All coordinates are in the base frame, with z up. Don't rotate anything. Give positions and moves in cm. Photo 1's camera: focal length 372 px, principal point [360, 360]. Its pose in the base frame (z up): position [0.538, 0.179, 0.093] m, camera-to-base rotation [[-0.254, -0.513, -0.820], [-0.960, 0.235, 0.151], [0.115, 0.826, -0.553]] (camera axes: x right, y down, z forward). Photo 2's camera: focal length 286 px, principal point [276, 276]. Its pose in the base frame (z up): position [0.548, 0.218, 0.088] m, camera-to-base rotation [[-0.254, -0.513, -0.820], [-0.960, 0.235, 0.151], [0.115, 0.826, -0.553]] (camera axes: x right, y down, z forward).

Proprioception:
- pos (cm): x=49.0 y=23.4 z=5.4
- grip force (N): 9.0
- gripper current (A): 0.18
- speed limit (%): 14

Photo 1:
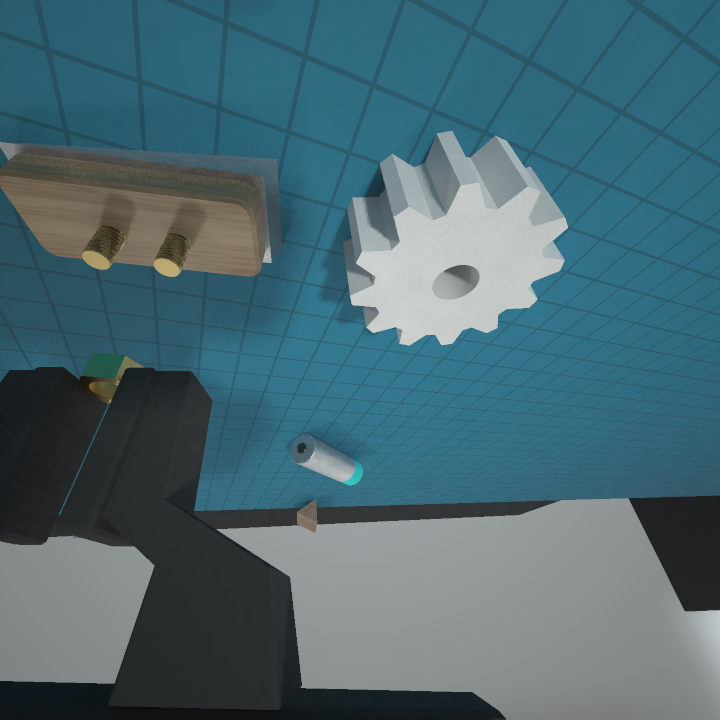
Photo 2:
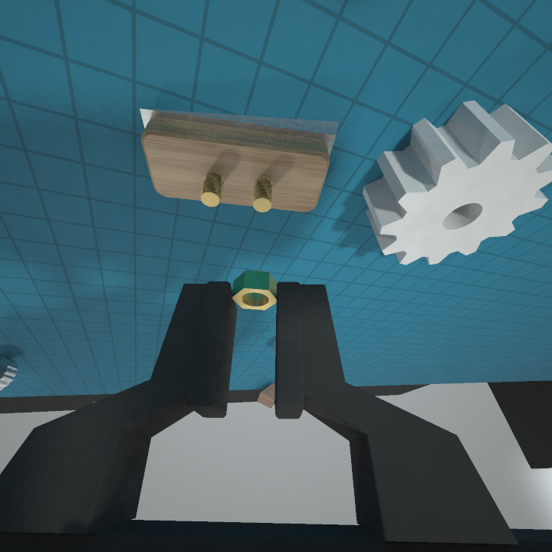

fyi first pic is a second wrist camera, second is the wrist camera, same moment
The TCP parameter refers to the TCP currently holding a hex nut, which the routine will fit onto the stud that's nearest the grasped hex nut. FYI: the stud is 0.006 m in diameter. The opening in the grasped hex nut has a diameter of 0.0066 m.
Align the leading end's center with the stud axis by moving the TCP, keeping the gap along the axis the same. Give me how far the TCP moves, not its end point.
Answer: x=0.0 y=0.0 z=0.0
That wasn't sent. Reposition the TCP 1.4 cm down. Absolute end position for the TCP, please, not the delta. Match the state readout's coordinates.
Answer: x=49.0 y=23.4 z=4.0
